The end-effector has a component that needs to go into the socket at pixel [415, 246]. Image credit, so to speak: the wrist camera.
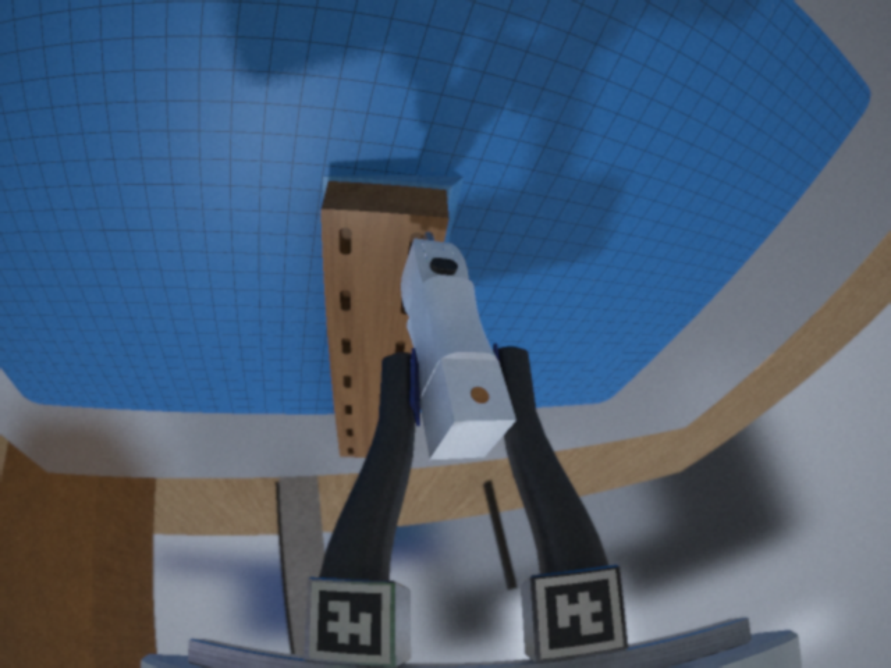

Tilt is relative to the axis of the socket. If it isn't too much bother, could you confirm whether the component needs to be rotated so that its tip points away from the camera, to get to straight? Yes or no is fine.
No
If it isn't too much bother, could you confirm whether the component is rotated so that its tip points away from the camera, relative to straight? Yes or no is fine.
Yes
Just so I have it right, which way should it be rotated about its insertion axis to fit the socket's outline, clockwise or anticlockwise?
Anticlockwise
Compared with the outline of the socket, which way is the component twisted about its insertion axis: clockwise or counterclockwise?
It's twisted clockwise.
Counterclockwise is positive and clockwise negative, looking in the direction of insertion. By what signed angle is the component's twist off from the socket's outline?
-9°
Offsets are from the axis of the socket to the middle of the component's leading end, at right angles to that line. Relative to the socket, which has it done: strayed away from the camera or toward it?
toward
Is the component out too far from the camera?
No
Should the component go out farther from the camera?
Yes
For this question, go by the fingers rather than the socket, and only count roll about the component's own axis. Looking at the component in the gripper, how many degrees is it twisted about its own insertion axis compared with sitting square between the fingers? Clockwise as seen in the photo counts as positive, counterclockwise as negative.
22°
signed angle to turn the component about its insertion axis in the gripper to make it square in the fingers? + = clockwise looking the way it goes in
-22°
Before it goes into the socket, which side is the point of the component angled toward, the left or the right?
It's angled toward the left.
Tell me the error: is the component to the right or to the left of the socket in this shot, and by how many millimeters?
To the right, 3.0 millimeters
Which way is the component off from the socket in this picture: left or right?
right
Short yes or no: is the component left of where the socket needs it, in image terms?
No
